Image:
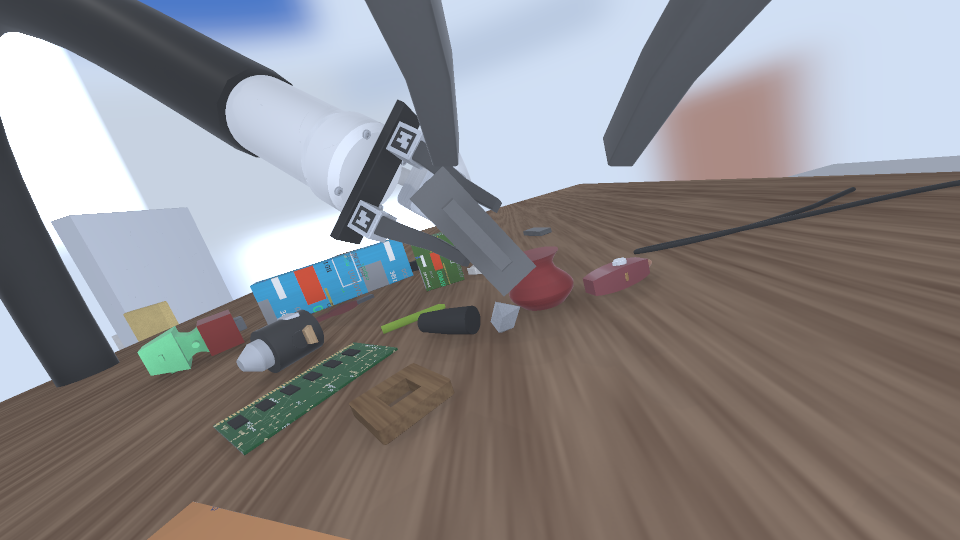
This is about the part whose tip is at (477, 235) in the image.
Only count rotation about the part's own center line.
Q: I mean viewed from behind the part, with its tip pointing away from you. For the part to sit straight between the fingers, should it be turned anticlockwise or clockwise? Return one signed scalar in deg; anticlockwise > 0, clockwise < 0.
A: -18

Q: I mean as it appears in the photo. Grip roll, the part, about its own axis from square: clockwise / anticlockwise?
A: Clockwise

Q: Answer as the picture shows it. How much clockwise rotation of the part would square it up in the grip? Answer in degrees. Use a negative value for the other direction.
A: -18

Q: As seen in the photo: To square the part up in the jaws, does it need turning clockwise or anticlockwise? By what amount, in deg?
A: 18° anticlockwise
